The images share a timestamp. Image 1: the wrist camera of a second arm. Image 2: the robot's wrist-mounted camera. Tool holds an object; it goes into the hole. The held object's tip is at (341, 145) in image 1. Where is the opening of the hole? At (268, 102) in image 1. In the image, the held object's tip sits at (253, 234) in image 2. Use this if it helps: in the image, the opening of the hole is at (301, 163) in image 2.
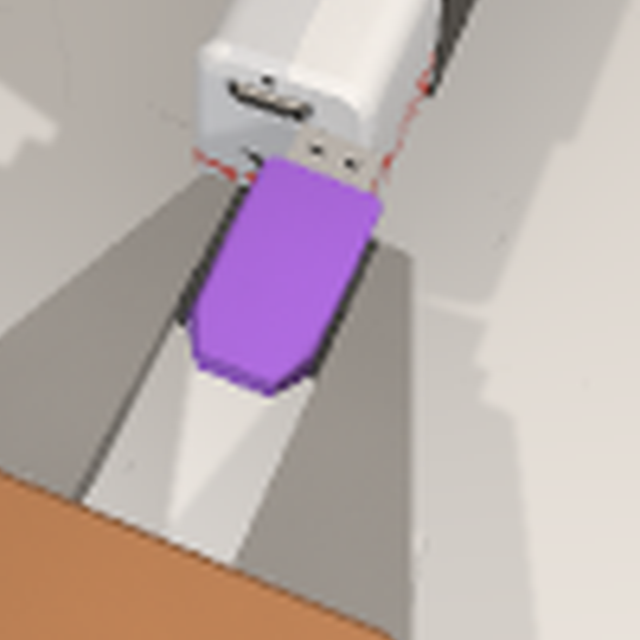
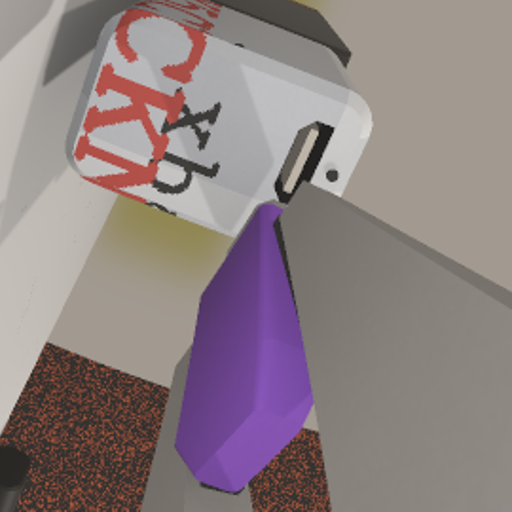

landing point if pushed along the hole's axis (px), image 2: (254, 228)
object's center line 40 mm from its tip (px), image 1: (249, 344)
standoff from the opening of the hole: 1.9 mm
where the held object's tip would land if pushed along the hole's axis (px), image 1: (346, 136)
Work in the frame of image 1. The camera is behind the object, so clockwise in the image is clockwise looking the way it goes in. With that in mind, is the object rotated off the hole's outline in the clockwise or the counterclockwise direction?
It's rotated off in the clockwise direction.
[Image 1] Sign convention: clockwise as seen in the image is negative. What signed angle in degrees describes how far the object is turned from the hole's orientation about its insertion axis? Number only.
-7
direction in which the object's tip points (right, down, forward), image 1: [0.35, -0.78, 0.51]
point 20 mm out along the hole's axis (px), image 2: (311, 223)
